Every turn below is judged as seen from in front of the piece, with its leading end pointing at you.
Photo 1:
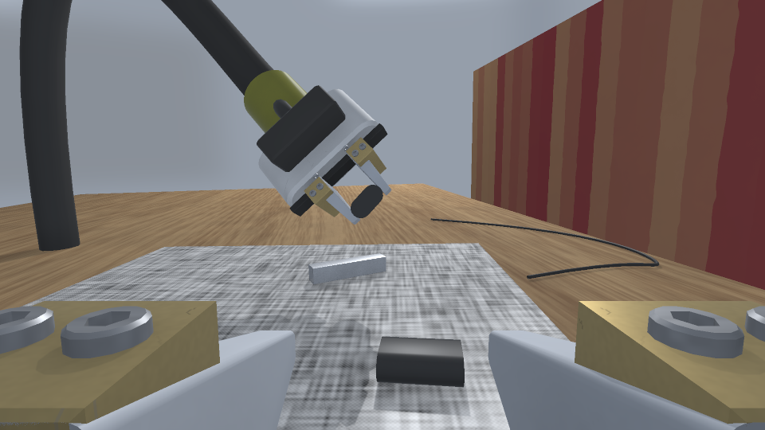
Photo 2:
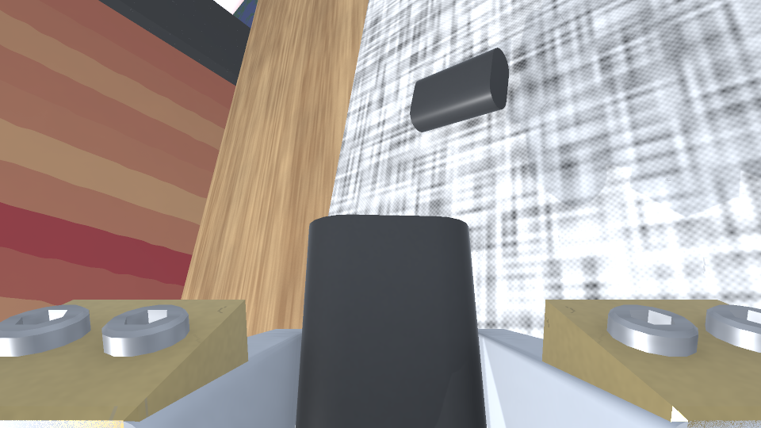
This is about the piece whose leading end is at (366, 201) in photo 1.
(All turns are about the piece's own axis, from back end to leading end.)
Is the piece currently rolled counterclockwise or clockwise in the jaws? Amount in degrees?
4° counterclockwise
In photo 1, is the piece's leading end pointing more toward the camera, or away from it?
toward
